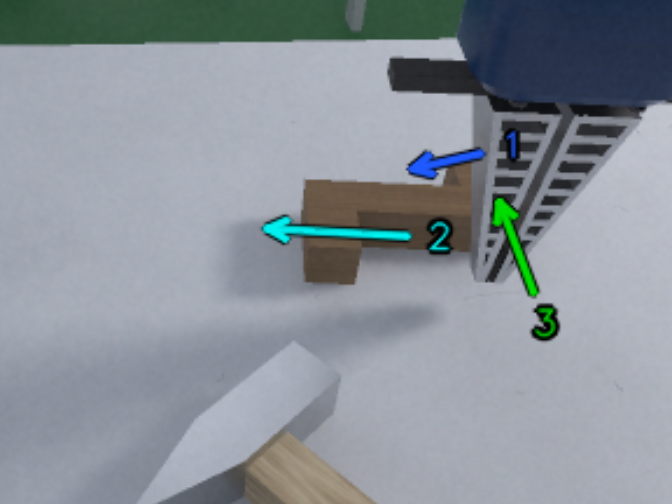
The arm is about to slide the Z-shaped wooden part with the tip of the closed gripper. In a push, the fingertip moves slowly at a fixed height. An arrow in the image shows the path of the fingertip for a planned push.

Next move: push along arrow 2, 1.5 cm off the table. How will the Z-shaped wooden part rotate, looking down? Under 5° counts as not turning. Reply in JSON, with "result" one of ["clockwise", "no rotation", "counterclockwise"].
{"result": "clockwise"}
